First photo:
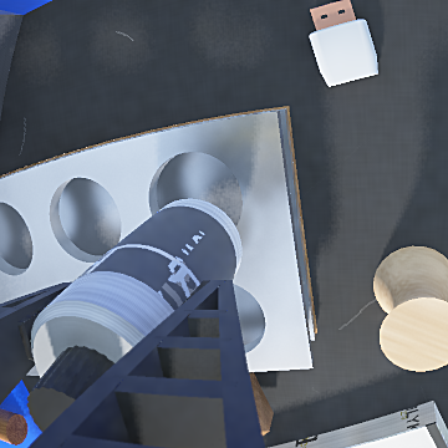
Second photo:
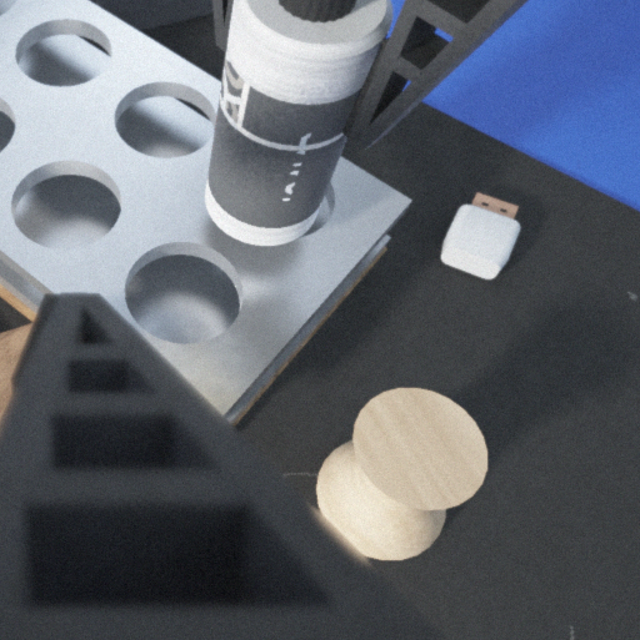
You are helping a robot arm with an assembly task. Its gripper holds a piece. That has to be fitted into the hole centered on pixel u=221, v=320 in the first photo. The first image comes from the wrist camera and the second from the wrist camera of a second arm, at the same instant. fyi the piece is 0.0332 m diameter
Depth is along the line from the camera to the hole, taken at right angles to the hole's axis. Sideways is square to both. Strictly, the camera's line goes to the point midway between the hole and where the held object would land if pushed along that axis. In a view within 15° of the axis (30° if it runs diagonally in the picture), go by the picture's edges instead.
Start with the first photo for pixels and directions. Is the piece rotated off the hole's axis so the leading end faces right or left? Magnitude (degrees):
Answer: 0 degrees
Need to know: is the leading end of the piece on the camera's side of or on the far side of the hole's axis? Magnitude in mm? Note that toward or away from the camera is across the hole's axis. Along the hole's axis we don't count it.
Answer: Camera's side, 26.2 mm
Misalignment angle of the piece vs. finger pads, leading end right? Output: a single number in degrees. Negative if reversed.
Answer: 0
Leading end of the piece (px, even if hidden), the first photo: (195, 245)
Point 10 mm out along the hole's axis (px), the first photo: (215, 335)
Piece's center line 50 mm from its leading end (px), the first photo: (131, 326)
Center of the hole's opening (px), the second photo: (183, 290)
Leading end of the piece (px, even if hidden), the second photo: (260, 203)
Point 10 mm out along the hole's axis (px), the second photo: (186, 272)
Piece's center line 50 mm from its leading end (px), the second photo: (296, 69)
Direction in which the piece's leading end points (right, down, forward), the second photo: [-0.01, 0.46, 0.89]
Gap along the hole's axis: 8.2 mm
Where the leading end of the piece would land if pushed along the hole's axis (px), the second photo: (256, 219)
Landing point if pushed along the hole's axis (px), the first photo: (202, 236)
